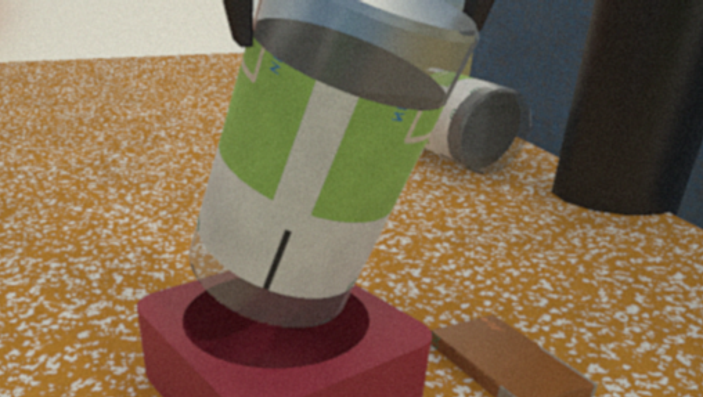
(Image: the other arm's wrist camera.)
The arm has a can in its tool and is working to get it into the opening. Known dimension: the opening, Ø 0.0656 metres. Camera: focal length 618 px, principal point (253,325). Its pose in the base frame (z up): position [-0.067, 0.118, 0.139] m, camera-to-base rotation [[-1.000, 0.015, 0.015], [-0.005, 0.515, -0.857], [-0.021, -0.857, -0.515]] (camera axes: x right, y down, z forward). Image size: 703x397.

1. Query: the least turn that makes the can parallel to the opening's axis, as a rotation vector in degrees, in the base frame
[9, 18, 0]

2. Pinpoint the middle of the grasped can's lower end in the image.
(267,275)

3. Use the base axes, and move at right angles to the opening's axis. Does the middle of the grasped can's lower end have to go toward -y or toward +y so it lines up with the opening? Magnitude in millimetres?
11.1 mm +y

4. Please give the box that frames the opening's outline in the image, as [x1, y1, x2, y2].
[182, 274, 369, 368]

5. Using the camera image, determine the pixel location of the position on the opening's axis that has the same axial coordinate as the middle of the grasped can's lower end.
(275,289)

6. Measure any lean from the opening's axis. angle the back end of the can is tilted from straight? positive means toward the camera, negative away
+9°

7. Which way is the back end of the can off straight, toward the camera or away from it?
Toward the camera, by 9°.

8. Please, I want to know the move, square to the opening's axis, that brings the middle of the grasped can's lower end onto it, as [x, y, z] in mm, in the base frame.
[-2.6, 11.1, 0.0]

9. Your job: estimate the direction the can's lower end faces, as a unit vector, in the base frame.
[0.31, -0.16, -0.94]

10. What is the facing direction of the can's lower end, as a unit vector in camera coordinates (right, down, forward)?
[-0.29, 0.73, 0.62]

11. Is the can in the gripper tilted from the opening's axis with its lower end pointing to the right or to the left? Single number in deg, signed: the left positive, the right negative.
18

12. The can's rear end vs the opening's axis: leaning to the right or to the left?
Right

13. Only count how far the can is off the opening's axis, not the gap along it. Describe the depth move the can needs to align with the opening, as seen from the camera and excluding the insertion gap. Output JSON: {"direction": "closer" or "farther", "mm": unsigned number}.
{"direction": "closer", "mm": 11.1}

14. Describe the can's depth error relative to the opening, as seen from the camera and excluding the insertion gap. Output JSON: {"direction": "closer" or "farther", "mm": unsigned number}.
{"direction": "farther", "mm": 11.1}

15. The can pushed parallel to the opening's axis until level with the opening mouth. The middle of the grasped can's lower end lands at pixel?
(267,300)

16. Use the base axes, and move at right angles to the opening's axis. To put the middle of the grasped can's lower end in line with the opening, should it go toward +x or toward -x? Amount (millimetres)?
2.6 mm -x

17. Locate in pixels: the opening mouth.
(275,315)
